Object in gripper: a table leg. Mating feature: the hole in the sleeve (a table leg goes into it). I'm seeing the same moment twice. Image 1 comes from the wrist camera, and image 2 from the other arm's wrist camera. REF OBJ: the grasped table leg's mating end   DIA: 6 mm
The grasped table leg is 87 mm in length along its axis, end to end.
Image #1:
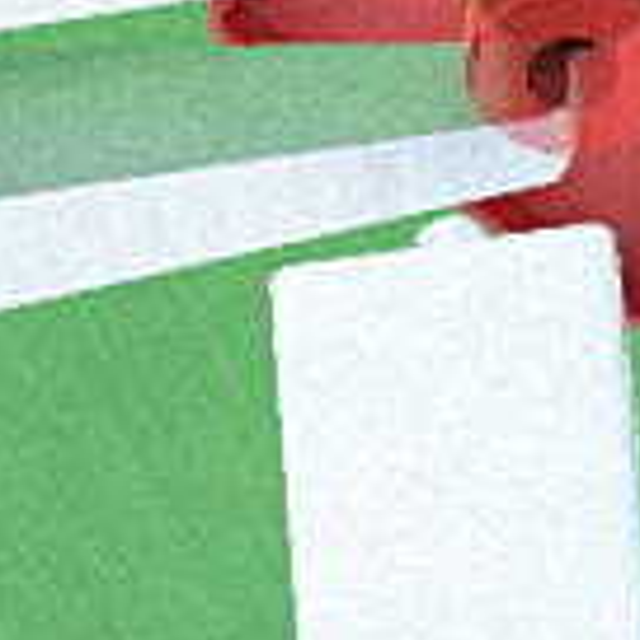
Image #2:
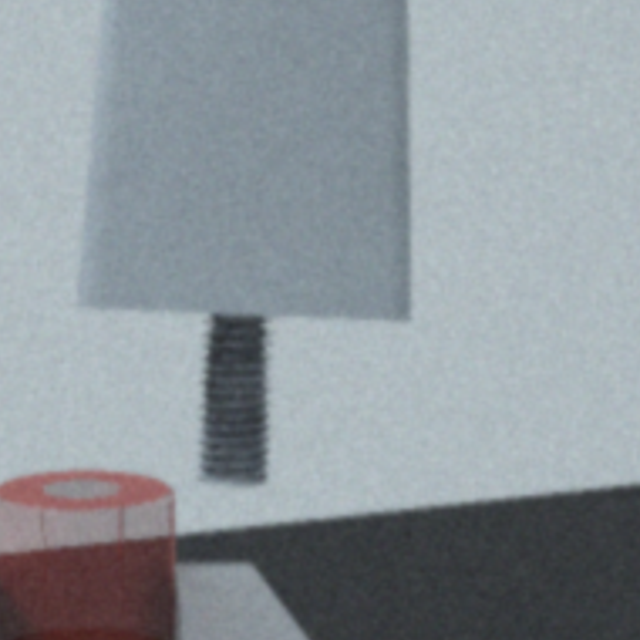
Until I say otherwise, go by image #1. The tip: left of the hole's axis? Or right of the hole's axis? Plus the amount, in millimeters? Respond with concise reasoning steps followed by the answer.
Tip at [452, 243], hole at [572, 74]
Gap along the axis ≈ 3.2 mm
Pushed straight in, it lands at [452, 217]
Its miss has a component of 119.0 px left
Scale that way ≈ 12.79 px/mm
Offset = 119.0 / 12.79 = 9.3 mm
=> left, 9.3 mm
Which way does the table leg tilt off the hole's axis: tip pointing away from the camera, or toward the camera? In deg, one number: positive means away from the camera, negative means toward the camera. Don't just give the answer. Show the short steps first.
If it were straight, the table leg would be seen about 40° from end-on
It's seen about 42° from end-on
Its tail end leans 42 - 40 = 2° away from the camera, so its tip points toward the camera
=> -2
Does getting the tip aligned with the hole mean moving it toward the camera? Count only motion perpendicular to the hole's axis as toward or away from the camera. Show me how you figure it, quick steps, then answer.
Image #1: tip at [452, 243], hole at [572, 74]
Image #2: tip at [232, 481], hole at [82, 489]
Let g be the gap along the axis, d the offset away from image #1's camera, and s the offset to the right in image #1
s ≈ -9.3 mm
In image #1 it looks 13.0 mm out along the axis: 0.58 g + 0.81 d + 0.04 s = 13.0
In image #2 it looks 0.5 mm out along the axis: 0.97 g - 0.04 d + 0.22 s = 0.5
Solving: g = 3.2 mm, d = 14.2 mm
=> yes
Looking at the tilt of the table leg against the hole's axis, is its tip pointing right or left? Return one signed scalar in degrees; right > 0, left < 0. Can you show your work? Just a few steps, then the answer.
Tip at [452, 243]
30 mm back along its center line: [477, 527]
If it were straight, that would be at [443, 518]
The difference has a component of 33.9 px right
At about 14.43 px/mm, that's 33.9 / 14.43 = 2.3 mm
Its tail end leans asin(2.3 / 30) = 4° that way, so its tip points left
=> -4
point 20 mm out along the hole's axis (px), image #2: [80, 263]
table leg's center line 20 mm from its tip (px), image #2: [241, 234]
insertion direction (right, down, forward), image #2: [0.01, 1.00, 0.09]
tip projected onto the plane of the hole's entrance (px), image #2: [232, 520]
